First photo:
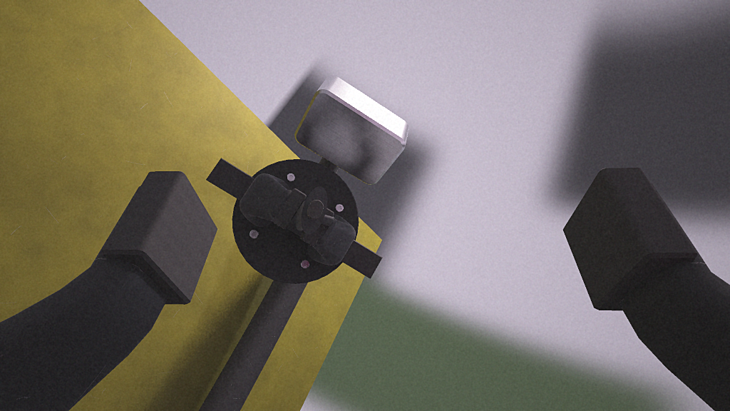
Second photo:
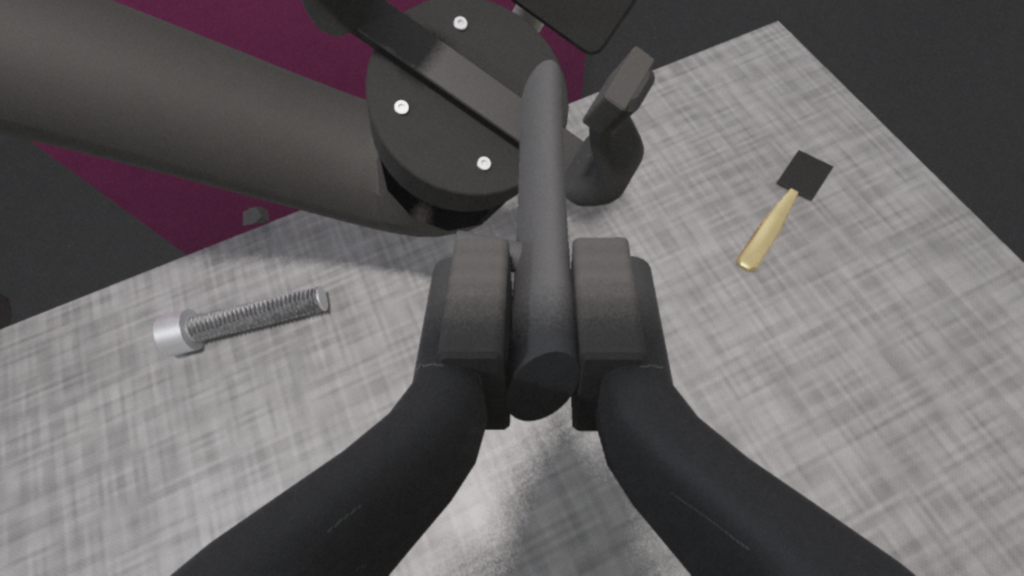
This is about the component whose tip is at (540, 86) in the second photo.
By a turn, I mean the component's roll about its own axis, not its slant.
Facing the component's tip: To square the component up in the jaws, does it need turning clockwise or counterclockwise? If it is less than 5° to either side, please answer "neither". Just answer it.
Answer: Clockwise
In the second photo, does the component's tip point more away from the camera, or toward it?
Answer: Away
